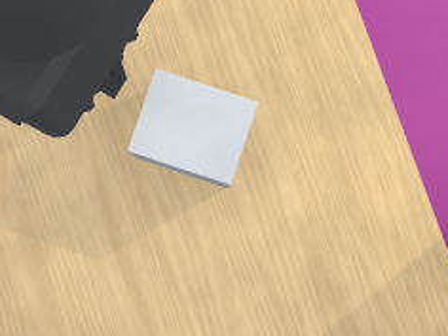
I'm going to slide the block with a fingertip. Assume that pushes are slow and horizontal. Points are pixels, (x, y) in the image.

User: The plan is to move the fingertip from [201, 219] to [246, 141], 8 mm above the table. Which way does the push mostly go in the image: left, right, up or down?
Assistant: up

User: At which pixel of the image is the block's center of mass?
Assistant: [193, 131]

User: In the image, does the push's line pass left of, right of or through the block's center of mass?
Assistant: Right of it

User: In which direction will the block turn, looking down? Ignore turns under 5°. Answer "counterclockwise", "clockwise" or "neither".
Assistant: counterclockwise
